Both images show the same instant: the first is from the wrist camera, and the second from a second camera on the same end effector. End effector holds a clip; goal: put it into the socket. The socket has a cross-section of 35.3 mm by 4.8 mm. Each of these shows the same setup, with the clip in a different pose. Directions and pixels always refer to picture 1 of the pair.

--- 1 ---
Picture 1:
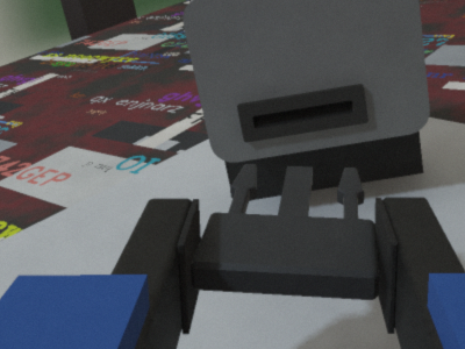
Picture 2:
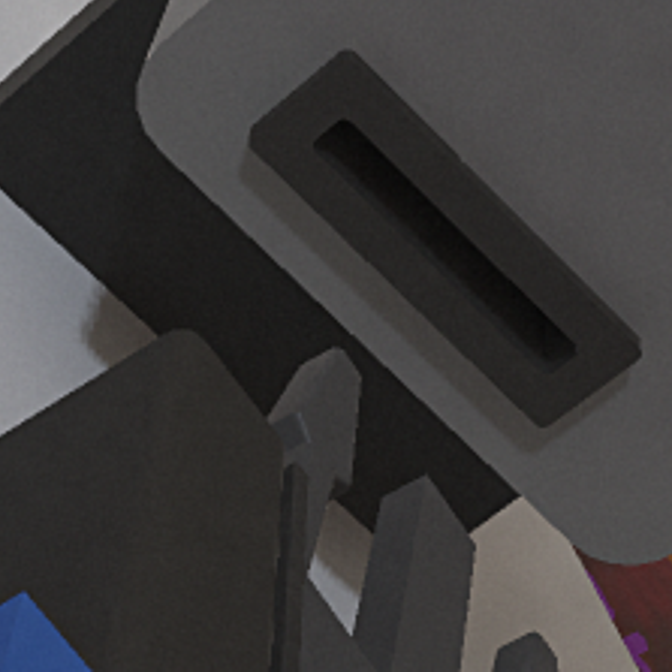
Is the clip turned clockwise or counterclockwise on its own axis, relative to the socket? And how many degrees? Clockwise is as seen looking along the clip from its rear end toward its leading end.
clockwise, 9°
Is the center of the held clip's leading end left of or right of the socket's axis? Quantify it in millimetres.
left, 3 mm
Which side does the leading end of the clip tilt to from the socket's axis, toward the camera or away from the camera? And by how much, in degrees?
0°

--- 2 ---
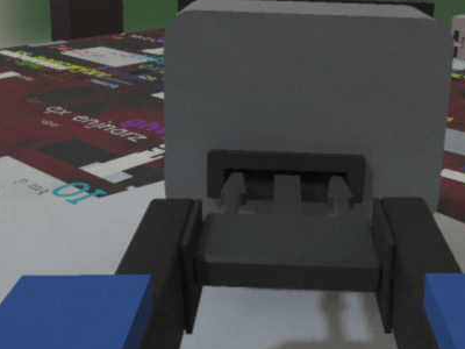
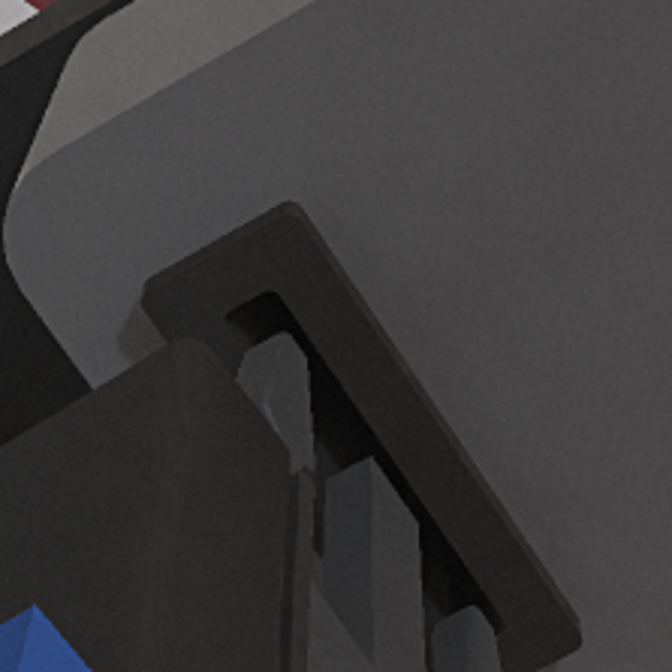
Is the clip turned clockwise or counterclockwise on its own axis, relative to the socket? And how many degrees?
0°
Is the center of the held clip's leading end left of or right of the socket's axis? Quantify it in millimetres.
0 mm
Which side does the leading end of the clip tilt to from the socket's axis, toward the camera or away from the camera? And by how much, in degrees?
0°

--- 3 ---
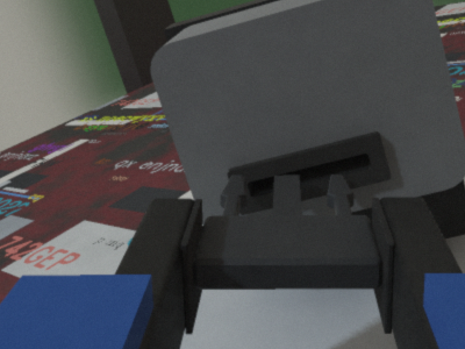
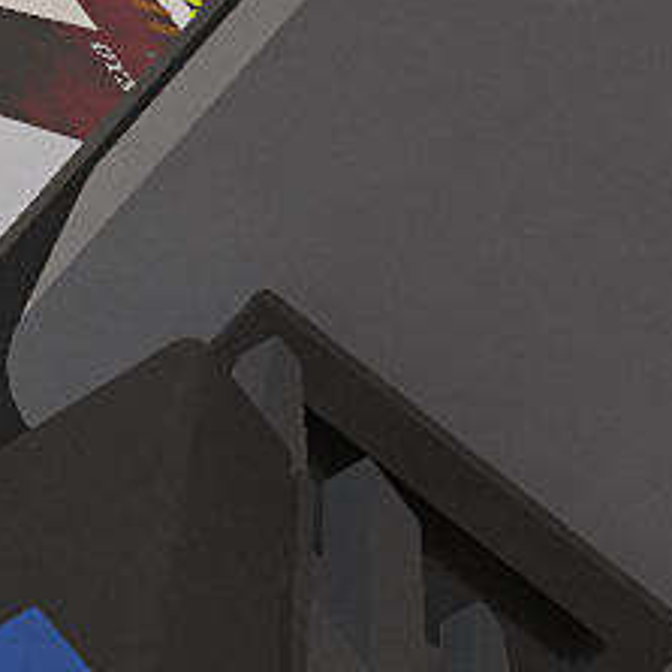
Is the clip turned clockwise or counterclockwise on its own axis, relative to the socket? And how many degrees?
clockwise, 16°
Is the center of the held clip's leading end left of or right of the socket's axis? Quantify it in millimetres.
left, 6 mm
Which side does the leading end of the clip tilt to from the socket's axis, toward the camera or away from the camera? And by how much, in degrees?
away, 1°

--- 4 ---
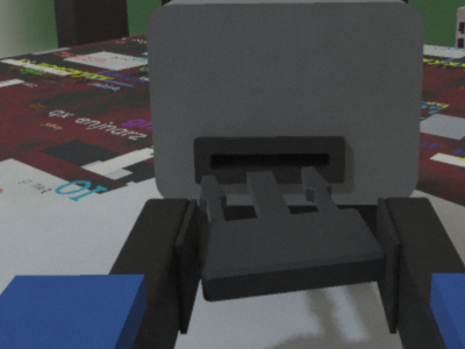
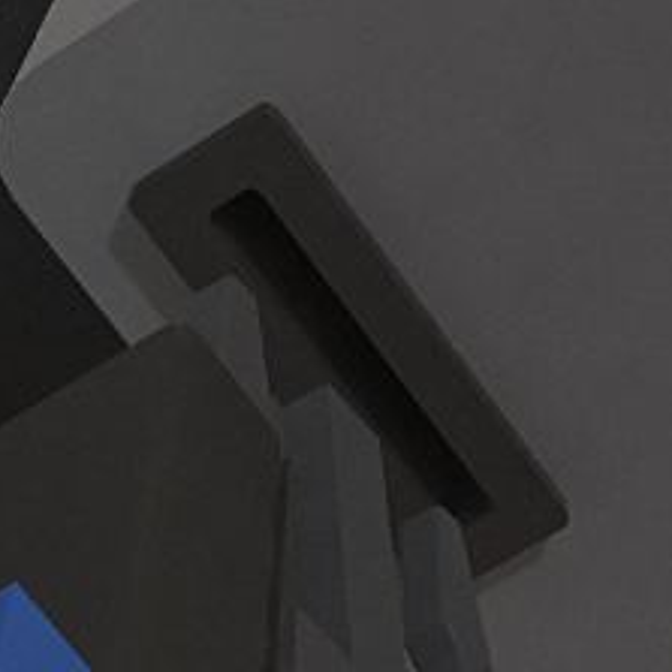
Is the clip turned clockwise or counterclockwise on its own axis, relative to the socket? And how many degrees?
0°
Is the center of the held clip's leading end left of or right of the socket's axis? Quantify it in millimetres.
left, 3 mm
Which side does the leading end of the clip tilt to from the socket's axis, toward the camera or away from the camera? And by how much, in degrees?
toward, 2°
